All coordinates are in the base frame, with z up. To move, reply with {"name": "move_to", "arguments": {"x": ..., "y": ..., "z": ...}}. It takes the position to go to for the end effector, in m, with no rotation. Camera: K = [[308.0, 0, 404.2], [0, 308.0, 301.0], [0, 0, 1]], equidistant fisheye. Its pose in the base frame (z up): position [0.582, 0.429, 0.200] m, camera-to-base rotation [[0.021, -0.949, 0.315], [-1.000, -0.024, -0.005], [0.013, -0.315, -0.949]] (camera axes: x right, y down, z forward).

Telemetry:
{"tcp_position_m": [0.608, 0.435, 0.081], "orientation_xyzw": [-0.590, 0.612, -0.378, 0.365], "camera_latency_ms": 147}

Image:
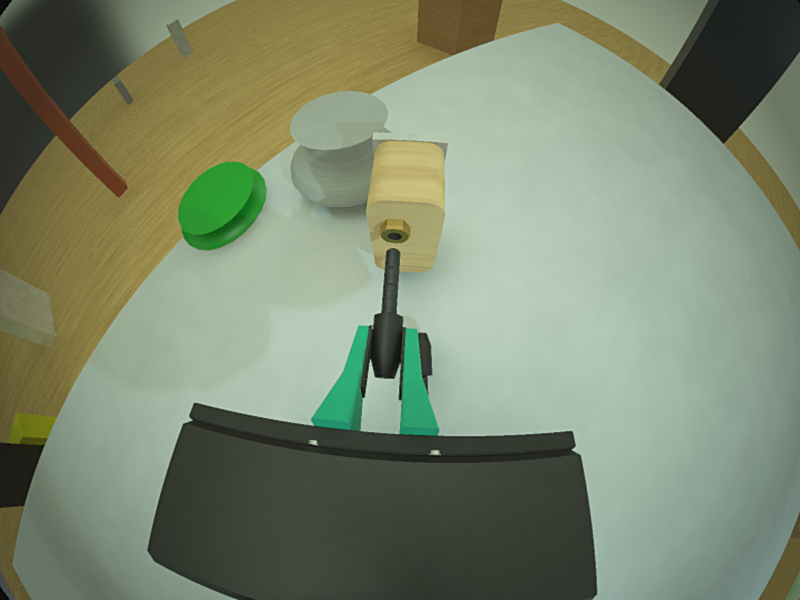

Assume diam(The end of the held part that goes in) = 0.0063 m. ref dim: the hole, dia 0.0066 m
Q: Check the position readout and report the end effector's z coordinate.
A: 0.081
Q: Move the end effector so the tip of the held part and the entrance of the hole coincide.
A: {"name": "move_to", "arguments": {"x": 0.615, "y": 0.435, "z": 0.081}}
